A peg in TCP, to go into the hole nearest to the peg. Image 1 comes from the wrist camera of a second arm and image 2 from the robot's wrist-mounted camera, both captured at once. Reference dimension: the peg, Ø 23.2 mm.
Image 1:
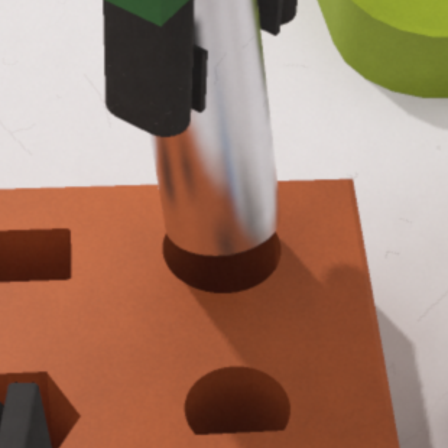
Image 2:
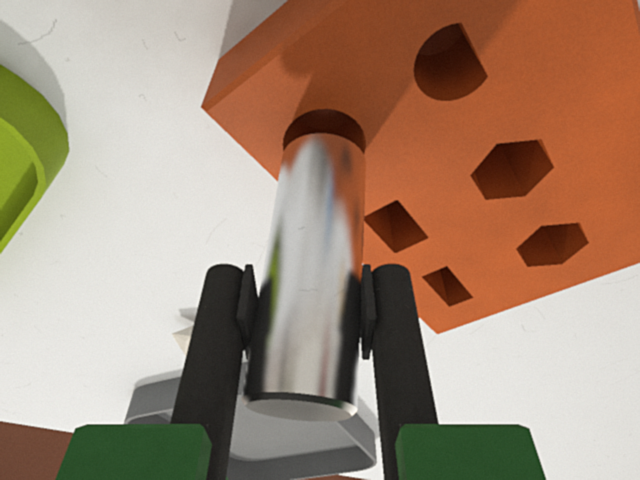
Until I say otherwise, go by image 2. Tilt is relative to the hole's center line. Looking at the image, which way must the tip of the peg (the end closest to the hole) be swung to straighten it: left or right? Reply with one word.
left
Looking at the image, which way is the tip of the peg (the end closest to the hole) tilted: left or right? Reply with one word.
right
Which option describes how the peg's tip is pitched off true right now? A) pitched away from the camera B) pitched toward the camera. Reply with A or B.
B
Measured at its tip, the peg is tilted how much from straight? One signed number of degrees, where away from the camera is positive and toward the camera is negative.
-12°
